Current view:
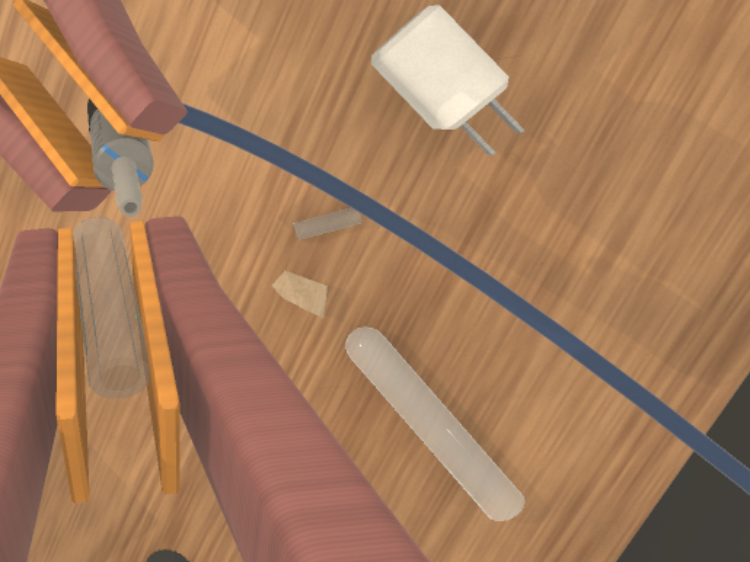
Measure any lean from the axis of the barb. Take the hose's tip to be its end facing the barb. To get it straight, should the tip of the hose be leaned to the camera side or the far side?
Lean it 4° to the far side.
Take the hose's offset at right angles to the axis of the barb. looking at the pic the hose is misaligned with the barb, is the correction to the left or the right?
to the right
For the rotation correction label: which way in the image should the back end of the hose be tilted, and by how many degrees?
Left, 3°
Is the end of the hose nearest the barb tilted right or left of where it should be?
left
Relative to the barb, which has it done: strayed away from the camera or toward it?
away
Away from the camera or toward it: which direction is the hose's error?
Away from the camera.
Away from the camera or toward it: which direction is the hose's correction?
Toward the camera.
